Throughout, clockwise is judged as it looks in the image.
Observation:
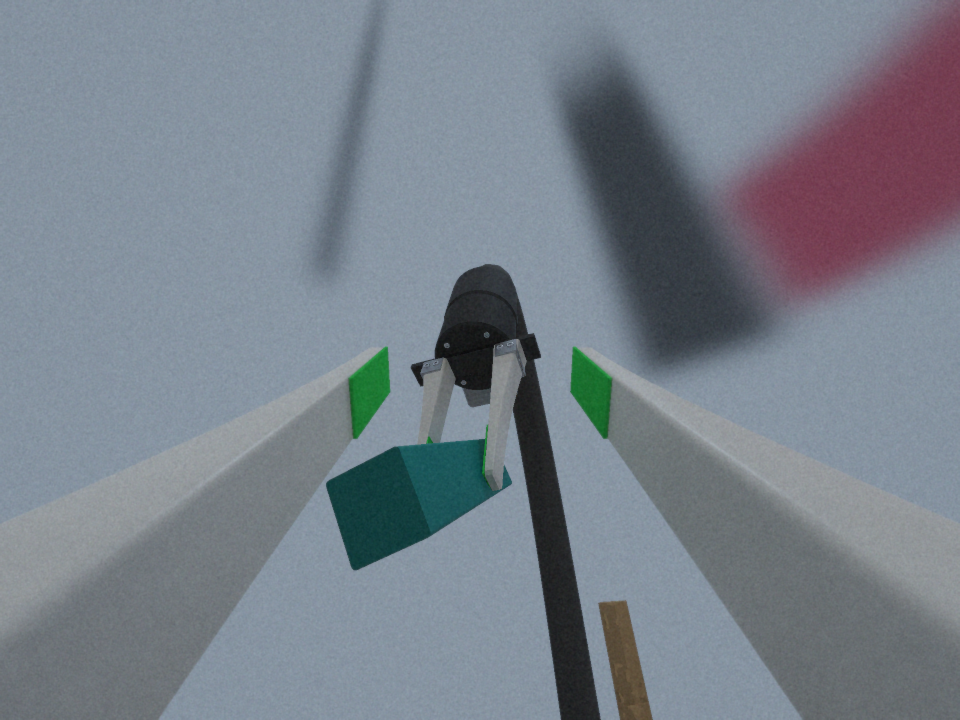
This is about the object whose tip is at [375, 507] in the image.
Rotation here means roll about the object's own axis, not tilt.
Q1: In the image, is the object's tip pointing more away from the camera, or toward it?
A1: Toward
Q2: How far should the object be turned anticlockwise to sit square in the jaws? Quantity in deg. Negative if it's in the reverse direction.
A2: -14
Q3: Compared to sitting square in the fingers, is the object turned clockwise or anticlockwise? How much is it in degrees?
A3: Anticlockwise, 14°
